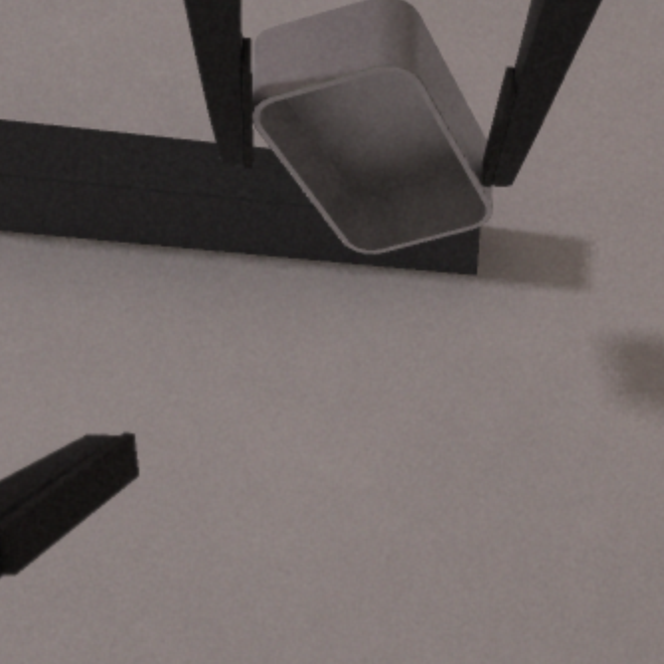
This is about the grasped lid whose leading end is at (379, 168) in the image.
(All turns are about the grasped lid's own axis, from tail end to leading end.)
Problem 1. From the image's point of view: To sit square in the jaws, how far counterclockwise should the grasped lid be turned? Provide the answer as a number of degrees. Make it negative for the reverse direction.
-29.0

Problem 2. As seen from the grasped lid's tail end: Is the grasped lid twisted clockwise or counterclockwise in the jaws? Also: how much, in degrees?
Clockwise, 29.0 degrees

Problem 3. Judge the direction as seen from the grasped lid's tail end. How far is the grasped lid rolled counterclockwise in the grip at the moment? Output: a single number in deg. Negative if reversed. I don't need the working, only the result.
-29.0

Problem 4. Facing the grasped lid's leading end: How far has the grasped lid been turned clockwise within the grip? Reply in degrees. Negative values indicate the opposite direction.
-29.0
